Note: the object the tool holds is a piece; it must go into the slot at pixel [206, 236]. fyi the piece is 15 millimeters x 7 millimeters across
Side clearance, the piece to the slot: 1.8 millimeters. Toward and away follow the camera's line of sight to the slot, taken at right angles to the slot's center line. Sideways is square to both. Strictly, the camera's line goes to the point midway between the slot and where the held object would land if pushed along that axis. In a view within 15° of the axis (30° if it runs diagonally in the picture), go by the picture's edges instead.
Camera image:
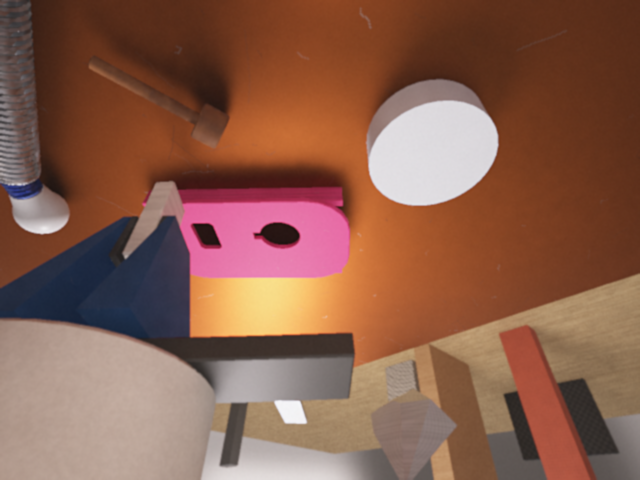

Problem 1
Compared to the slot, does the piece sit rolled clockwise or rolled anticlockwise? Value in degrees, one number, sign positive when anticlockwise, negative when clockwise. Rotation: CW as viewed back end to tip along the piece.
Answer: -2
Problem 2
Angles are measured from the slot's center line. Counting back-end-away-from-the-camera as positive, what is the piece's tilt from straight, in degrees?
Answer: -9 degrees
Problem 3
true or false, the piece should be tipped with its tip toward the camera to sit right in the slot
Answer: true
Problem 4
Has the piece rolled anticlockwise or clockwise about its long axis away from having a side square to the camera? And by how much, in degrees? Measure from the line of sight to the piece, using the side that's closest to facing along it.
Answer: Anticlockwise, 33°
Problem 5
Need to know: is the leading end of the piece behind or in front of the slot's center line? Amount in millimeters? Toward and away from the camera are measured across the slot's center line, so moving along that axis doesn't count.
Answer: In front, 22.0 mm
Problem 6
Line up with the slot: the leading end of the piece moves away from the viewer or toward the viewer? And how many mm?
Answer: Away, 22.0 mm
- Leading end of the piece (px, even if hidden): x=171, y=197
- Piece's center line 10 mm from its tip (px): x=165, y=212
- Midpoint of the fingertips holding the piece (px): x=159, y=234
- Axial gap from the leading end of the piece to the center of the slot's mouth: 4.4 mm
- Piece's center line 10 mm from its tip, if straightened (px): x=162, y=215
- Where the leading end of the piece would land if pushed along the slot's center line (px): x=174, y=189
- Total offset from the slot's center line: 29.1 mm
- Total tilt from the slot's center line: 9°
